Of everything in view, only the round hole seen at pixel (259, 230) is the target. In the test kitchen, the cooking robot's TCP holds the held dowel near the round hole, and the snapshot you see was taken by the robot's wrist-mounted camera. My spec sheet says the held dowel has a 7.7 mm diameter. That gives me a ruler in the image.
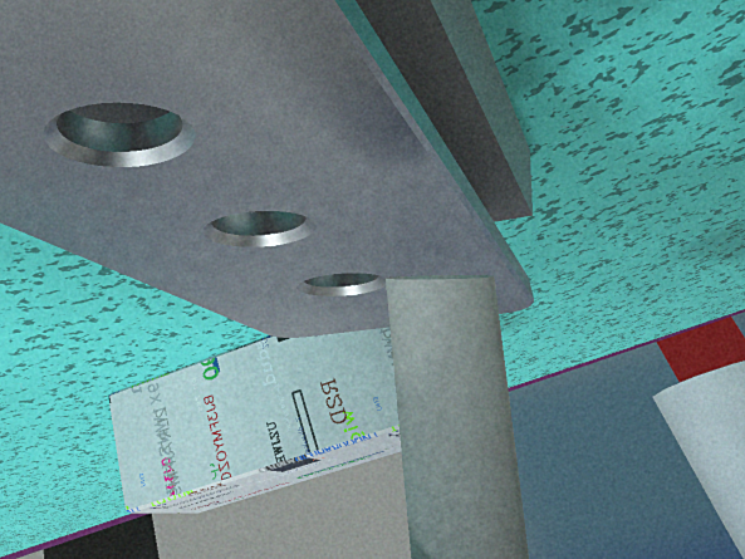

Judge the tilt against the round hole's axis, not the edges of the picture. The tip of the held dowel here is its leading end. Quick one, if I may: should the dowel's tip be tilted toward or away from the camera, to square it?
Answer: Away
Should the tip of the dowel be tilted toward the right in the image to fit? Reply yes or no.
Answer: no
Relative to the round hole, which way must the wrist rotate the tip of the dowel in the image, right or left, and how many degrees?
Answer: Left, 3 degrees
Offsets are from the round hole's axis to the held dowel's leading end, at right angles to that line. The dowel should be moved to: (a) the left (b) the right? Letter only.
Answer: a
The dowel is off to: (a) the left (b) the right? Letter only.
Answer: b
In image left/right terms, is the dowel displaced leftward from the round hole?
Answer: No
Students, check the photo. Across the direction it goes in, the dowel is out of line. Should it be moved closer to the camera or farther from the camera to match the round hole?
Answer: Farther
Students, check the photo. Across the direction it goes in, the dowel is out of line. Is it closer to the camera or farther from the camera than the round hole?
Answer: Closer
